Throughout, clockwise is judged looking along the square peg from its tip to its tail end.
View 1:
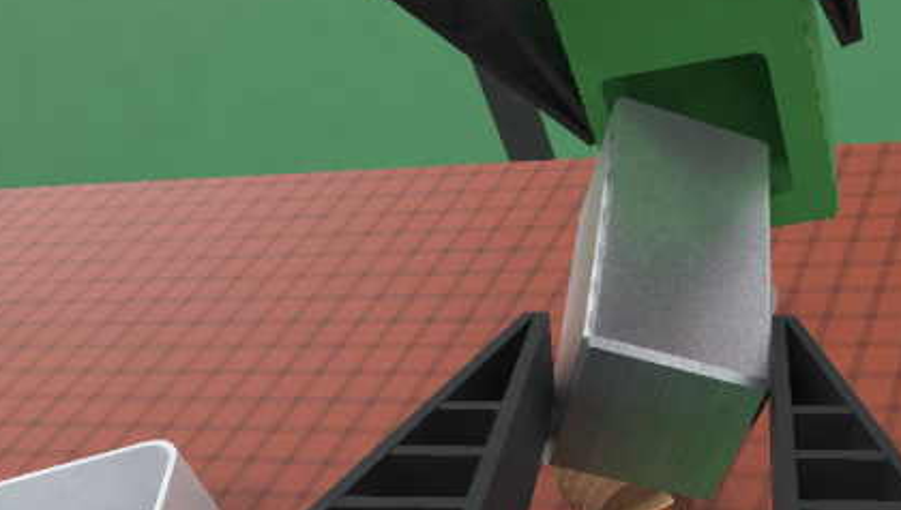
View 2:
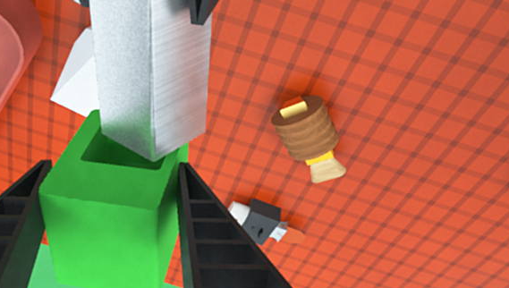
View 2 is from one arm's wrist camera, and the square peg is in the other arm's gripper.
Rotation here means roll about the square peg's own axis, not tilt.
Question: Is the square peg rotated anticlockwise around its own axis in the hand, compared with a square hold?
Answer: Yes
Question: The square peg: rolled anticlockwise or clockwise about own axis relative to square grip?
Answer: Anticlockwise
